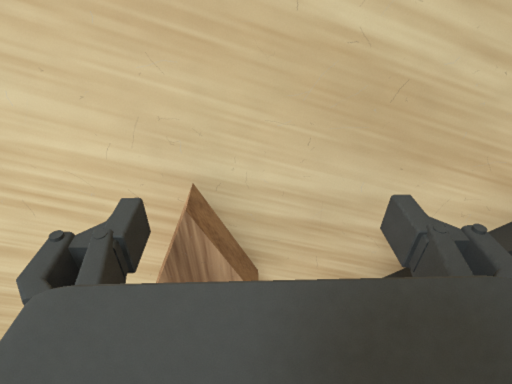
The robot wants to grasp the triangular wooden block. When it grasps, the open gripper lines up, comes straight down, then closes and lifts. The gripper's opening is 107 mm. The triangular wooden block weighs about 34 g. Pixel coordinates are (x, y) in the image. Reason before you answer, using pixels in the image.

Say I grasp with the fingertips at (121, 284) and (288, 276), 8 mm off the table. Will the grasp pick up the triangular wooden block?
Way in: clear.
The fingers overlap it by 15 mm from their tips.
Width at the pads: 66 mm
Once gripped, the pads press on it head-on.
Weight: about 34 g
Center of mass: (201, 261), 21 mm horizontally from the middle of where it's gripped
The pads can hold that.
Answer: Yes
